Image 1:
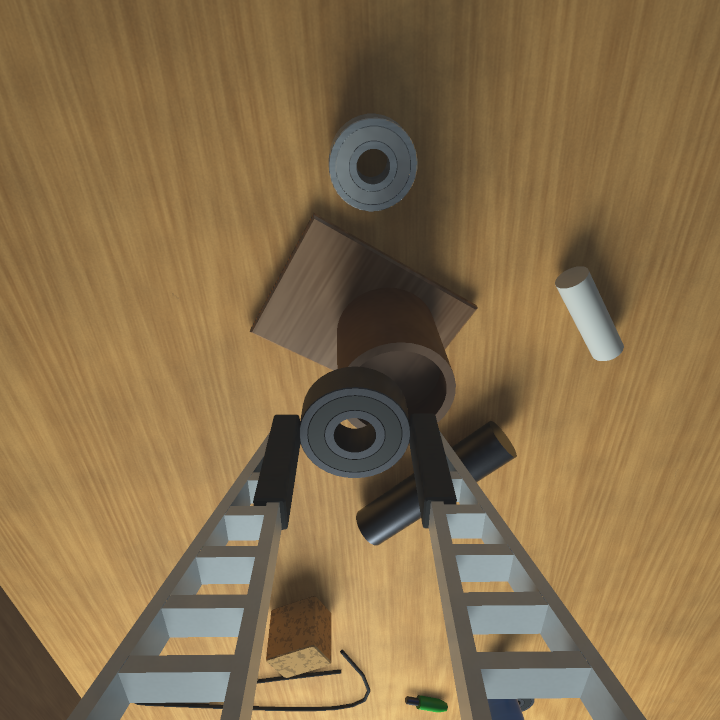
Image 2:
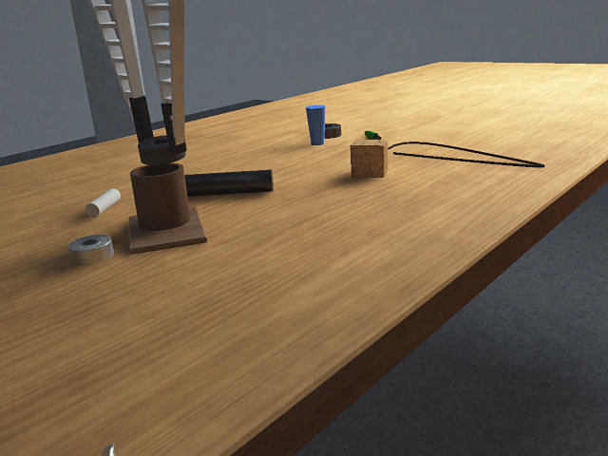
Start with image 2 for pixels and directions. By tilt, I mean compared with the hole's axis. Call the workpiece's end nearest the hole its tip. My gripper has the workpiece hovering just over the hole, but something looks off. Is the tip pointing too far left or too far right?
Too far right.

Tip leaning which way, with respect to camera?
Away from the camera.

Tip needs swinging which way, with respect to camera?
Toward the camera.

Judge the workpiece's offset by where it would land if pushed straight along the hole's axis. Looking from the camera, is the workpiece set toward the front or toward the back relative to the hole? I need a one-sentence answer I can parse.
It is set toward the front.

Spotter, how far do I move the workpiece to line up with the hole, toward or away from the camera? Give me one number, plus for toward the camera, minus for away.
-14.1 mm

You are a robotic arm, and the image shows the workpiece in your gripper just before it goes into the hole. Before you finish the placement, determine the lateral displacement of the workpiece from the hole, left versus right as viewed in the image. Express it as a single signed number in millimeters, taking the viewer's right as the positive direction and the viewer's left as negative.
+6.5 mm

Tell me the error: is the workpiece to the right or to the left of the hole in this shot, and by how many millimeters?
To the right, 6.5 millimeters
